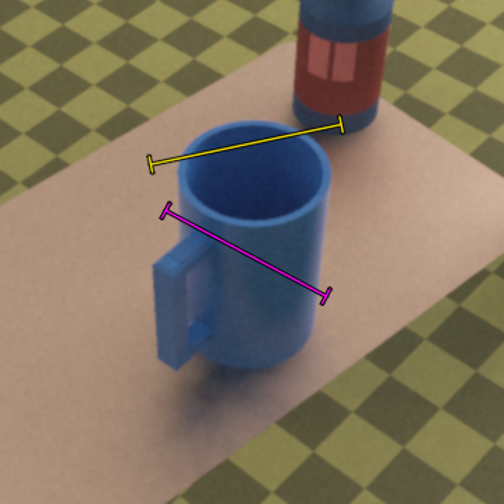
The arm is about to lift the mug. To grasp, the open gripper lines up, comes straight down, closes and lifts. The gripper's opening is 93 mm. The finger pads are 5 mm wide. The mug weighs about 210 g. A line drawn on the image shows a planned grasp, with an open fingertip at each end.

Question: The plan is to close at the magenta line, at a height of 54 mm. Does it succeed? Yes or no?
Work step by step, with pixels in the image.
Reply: Open fingertips: (165, 210) and (326, 296)
Way in: clear.
The fingers overlap it by 47 mm from their tips.
Width at the pads: 66 mm
Once gripped, the pads press on it about 10° from head-on.
Weight: about 210 g
Center of mass: (241, 264), 1 mm horizontally from the middle of where it's gripped
The pads can hold that.
Answer: Yes
